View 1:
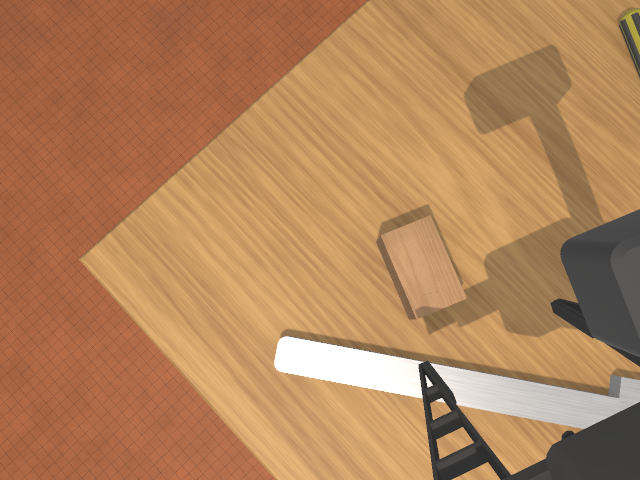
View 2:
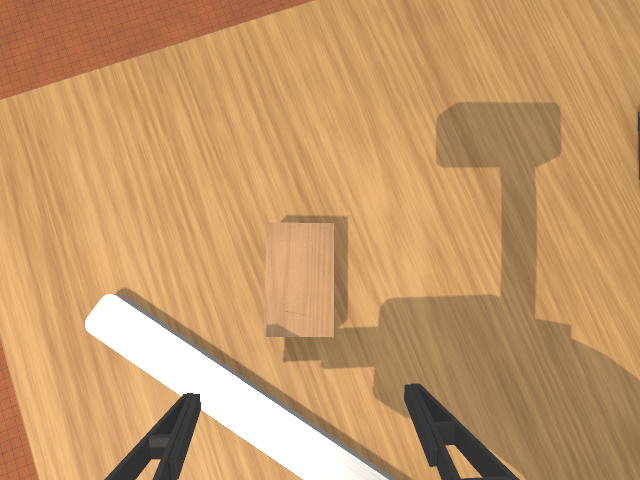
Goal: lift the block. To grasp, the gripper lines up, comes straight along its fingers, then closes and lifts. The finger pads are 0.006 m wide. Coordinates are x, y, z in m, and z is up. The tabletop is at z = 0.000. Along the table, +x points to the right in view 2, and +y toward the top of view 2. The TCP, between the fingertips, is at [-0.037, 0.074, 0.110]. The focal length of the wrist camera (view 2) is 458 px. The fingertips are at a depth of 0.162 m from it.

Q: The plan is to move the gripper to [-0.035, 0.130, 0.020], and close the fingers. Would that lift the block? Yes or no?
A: Yes

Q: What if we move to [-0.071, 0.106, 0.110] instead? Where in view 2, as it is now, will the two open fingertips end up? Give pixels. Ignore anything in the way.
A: [110, 309] and [310, 302]

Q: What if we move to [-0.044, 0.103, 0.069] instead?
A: [207, 318] and [366, 312]

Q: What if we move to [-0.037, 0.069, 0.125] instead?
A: [190, 425] and [414, 415]

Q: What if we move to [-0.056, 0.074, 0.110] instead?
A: [145, 401] and [351, 392]

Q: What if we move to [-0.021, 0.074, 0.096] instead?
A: [252, 393] and [437, 385]
